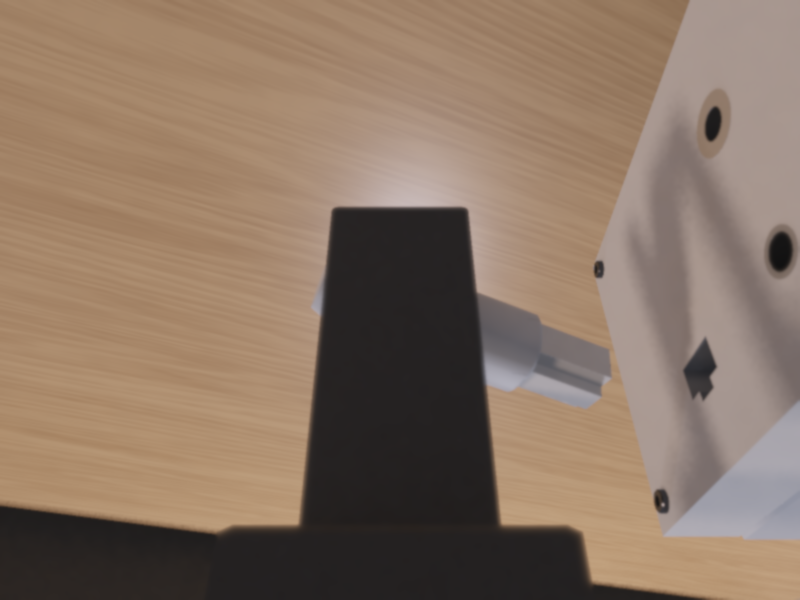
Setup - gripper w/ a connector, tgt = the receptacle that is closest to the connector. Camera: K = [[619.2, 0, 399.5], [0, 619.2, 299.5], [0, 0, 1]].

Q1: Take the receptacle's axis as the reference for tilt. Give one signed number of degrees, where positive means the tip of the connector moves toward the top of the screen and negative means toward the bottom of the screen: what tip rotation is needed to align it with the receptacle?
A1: 18

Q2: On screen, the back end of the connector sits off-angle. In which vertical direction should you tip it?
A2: Down

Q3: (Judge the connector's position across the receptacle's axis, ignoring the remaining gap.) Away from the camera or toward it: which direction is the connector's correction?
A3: Toward the camera.

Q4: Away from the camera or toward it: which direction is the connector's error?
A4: Away from the camera.

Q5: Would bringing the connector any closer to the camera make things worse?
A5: No

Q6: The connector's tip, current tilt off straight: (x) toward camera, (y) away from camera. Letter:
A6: y

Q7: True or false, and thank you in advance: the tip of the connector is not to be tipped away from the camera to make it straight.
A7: True

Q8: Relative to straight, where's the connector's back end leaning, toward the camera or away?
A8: It's leaning toward the camera.

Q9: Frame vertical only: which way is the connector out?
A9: Toward the bottom

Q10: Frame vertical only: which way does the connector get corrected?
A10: Toward the top

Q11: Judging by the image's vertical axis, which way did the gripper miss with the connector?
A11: Down
